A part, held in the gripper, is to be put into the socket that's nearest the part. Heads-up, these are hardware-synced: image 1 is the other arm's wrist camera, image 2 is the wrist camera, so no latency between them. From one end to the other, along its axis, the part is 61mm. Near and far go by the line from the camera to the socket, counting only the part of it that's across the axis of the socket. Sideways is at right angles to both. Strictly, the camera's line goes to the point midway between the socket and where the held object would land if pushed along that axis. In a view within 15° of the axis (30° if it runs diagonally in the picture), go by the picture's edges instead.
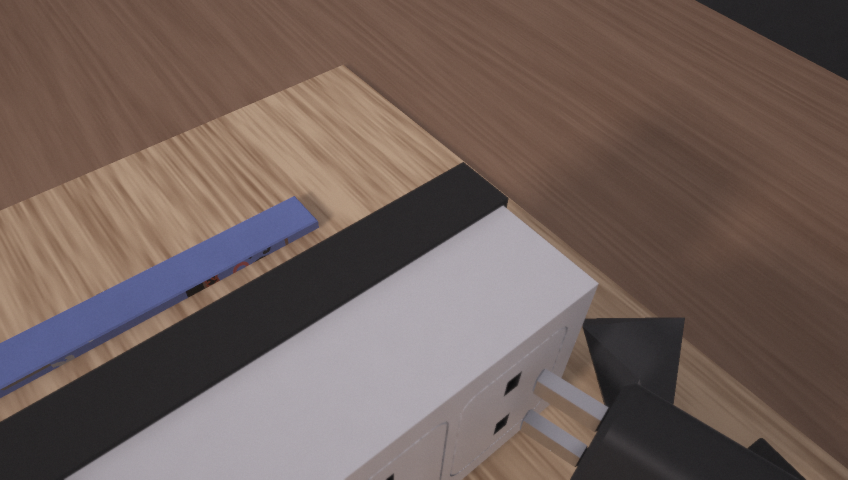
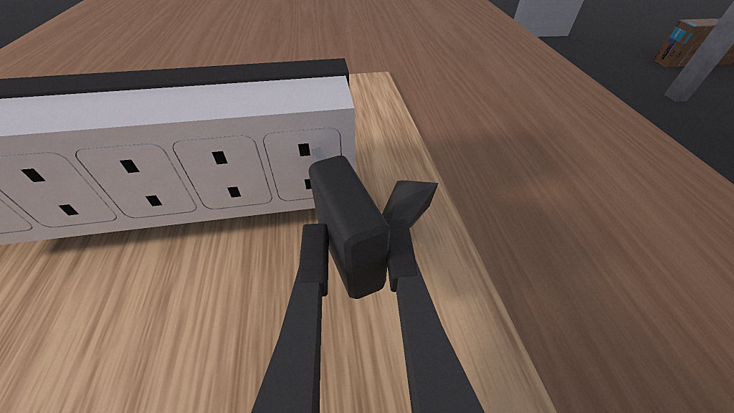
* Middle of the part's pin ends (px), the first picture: (530, 400)
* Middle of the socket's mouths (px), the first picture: (506, 405)
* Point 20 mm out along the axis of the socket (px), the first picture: (566, 466)
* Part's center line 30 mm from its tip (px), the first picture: (640, 471)
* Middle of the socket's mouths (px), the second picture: (307, 167)
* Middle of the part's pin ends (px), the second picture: (319, 170)
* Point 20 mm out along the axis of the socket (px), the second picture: (309, 196)
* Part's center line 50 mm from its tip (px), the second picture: (358, 247)
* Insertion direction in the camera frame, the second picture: [-0.17, -0.72, 0.67]
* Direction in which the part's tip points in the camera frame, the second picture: [-0.40, -0.68, 0.62]
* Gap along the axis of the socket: 2.8 mm
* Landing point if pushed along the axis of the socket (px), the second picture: (318, 166)
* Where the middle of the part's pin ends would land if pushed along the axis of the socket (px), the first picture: (522, 392)
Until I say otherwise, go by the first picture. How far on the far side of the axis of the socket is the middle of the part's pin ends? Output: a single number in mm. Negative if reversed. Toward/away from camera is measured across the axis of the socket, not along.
2.6
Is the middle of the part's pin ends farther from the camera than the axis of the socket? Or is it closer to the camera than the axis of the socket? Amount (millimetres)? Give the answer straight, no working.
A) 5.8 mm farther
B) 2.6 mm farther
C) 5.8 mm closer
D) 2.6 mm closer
B
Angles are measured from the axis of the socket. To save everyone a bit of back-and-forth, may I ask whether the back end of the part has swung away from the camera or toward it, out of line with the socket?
Away
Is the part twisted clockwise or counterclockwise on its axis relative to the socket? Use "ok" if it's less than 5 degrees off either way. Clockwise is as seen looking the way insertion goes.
ok
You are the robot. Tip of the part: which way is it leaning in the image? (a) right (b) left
b
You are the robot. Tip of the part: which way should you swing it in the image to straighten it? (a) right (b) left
a
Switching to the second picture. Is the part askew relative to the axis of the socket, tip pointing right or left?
Left
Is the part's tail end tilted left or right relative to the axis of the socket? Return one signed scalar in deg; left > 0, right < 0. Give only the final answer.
-14
